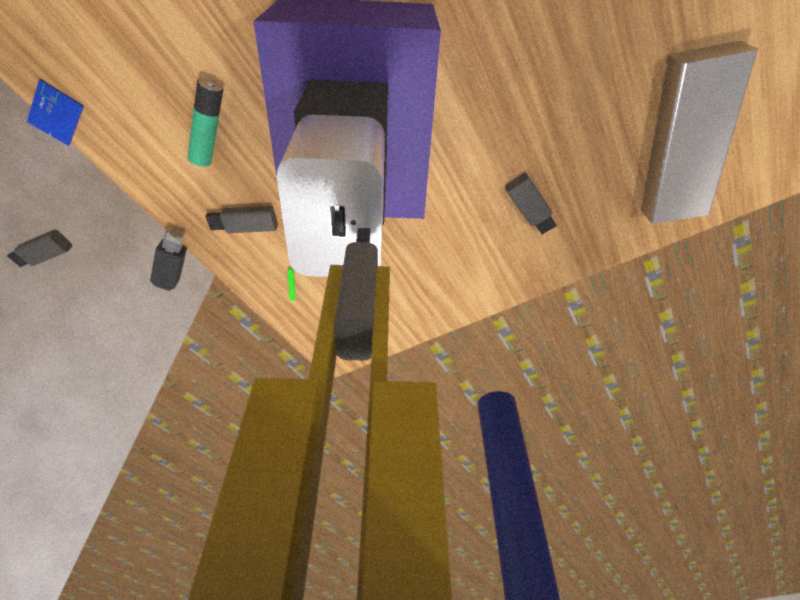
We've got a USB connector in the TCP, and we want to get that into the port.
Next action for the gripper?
Move the USB connector 10.0 mm left and 2.1 mm toward the camera. Then slide it straight in.
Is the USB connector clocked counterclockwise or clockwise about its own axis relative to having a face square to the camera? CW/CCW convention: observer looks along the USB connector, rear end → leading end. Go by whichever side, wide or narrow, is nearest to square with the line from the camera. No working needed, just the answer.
Counterclockwise
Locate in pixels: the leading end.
(364, 242)
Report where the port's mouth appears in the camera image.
(338, 221)
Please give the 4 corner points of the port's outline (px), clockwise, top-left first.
(329, 205), (344, 206), (346, 236), (332, 236)
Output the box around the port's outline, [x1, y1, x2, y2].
[329, 205, 346, 236]
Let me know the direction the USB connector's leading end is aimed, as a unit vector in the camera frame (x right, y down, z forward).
[0.00, -0.66, 0.75]
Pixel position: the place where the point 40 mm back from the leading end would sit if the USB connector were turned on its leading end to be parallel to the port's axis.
(356, 321)
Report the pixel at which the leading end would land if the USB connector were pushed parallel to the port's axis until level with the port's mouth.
(365, 231)
